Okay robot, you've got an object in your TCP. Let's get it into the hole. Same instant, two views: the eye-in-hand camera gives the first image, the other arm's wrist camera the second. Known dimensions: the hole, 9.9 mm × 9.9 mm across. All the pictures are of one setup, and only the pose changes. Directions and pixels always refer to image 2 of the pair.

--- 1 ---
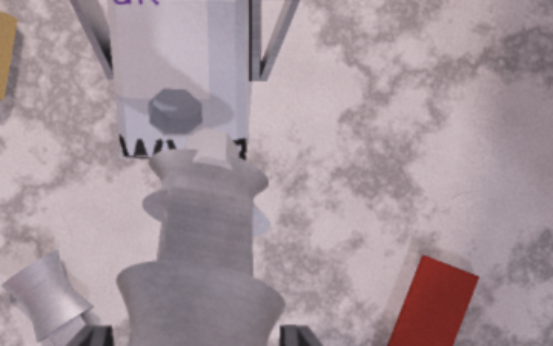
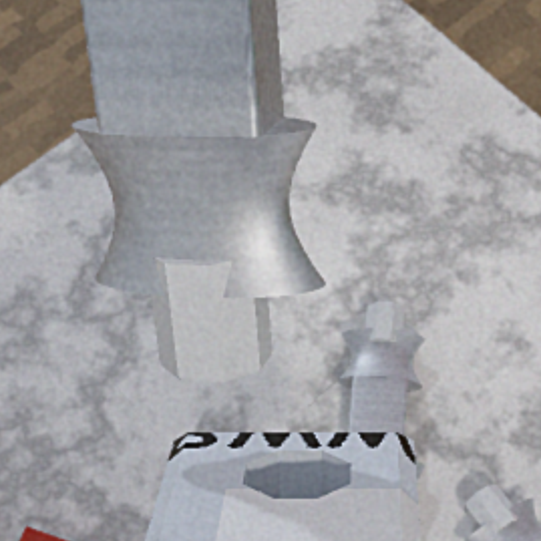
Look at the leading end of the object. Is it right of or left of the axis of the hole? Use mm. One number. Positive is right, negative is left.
-6.9
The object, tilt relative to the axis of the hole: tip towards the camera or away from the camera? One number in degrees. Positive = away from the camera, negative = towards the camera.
0.4
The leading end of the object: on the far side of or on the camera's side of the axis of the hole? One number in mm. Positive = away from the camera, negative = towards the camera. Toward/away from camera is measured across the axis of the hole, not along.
2.8
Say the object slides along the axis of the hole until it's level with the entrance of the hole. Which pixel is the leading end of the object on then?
x=223, y=462
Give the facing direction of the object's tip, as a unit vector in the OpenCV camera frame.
[0.04, 0.85, 0.52]

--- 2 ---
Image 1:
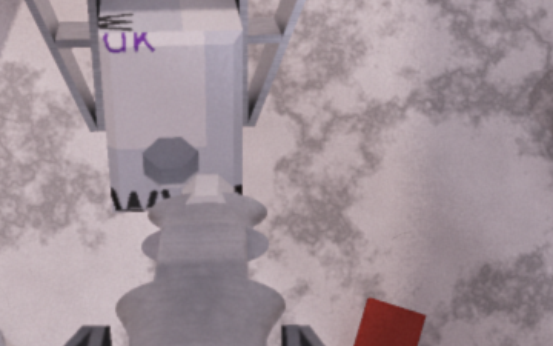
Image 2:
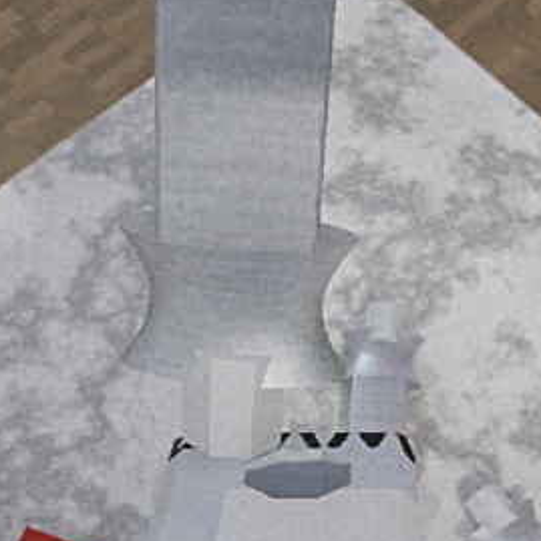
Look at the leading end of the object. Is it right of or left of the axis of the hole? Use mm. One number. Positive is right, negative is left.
-6.0
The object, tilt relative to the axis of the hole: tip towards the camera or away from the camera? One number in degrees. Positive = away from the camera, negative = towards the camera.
6.9
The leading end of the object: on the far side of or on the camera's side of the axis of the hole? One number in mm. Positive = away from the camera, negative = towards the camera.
7.4
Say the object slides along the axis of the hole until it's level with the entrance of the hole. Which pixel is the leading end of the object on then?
x=232, y=441
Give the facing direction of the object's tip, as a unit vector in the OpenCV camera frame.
[-0.09, 0.79, 0.61]

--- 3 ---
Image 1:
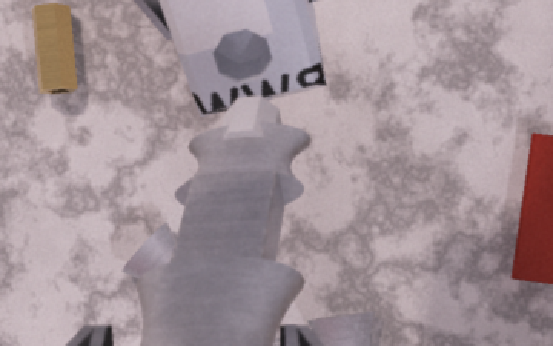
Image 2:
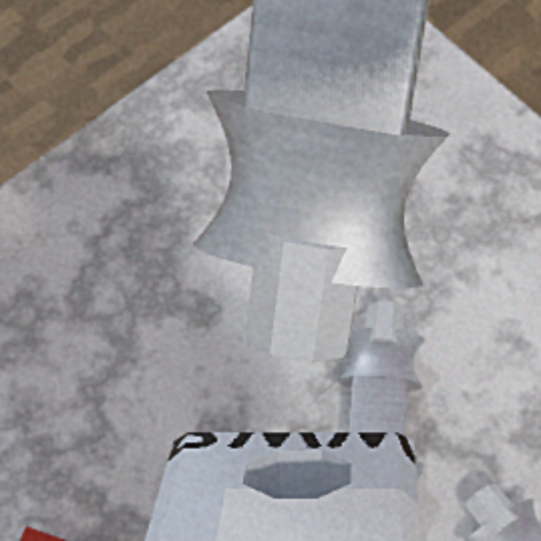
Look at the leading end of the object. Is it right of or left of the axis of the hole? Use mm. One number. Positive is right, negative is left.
0.3
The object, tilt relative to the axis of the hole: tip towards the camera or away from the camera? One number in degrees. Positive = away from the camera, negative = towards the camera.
0.0
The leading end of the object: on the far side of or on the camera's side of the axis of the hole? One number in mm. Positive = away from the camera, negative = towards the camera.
6.6
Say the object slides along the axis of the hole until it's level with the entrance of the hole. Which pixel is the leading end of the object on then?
x=300, y=442
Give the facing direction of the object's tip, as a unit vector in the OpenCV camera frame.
[-0.15, 0.85, 0.50]

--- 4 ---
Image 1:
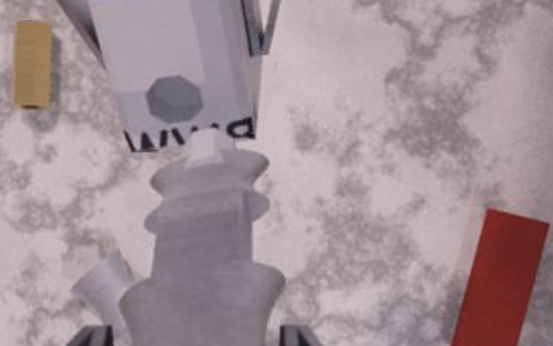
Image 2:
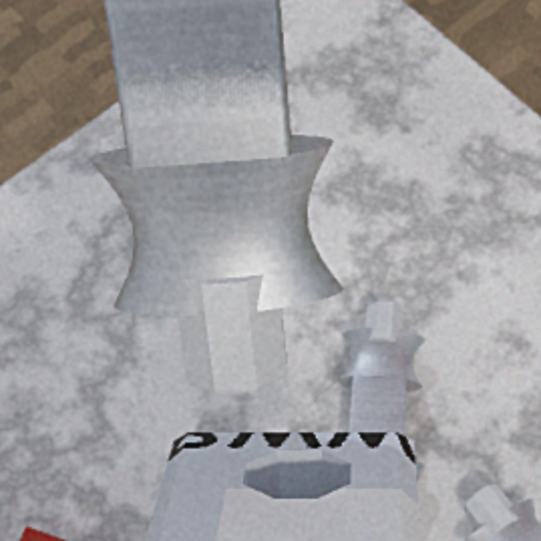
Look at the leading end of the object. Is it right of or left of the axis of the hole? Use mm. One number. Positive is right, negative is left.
-5.2
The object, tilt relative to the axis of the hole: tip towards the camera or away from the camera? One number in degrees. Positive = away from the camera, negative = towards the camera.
1.6
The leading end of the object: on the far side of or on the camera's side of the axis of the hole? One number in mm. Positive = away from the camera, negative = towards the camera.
7.4
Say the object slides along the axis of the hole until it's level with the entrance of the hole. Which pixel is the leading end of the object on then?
x=241, y=440
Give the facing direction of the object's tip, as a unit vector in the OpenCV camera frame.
[0.05, 0.84, 0.54]
